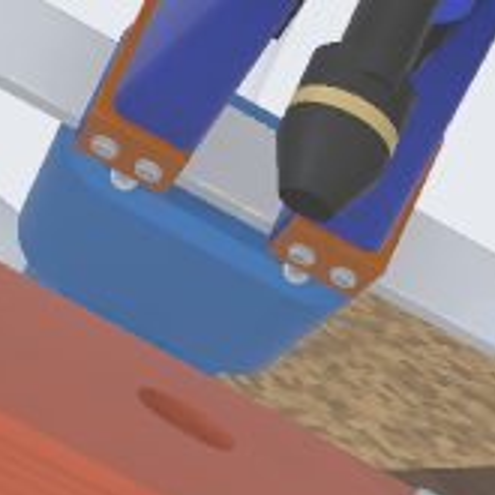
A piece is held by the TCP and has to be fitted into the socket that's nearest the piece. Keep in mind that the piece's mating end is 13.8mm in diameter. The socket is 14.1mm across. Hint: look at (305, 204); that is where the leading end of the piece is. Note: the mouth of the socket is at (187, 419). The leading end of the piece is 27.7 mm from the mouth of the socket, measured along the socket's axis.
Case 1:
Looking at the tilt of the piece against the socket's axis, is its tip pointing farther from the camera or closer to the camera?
Closer
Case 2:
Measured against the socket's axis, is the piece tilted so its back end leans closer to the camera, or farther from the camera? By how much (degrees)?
28.9 deg farther
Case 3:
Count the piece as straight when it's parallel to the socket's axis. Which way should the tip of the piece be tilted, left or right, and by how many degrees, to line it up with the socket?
Left, 5.2 degrees
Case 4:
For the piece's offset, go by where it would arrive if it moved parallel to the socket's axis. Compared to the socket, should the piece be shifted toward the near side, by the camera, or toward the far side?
Toward the near side, 9.0 mm.
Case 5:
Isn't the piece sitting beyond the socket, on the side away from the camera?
Yes
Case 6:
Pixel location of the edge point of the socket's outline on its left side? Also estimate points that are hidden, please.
(136, 389)
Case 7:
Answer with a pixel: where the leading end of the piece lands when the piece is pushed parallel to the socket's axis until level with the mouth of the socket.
(190, 402)
